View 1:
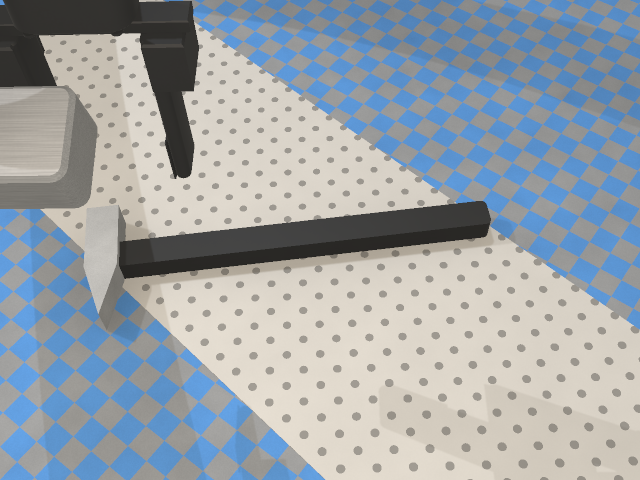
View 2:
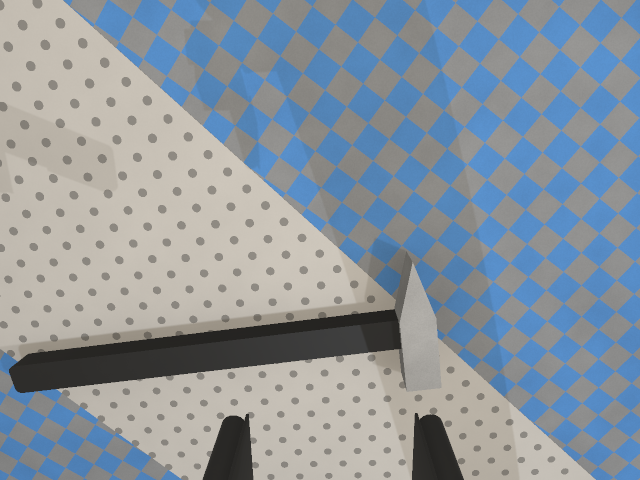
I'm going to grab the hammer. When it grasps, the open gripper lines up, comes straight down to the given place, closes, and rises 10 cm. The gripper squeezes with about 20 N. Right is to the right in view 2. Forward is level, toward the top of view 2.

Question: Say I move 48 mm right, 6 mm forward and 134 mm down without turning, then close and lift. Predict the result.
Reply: It's held firmly, and lifts cleanly.

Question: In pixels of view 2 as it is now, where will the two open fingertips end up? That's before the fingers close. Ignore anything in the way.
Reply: [372, 273] and [454, 272]

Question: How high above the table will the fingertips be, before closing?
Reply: 17 mm

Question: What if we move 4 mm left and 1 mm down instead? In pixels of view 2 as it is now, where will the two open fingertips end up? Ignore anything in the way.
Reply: [237, 445] and [398, 444]

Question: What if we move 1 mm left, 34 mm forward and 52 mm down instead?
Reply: [266, 275] and [389, 273]
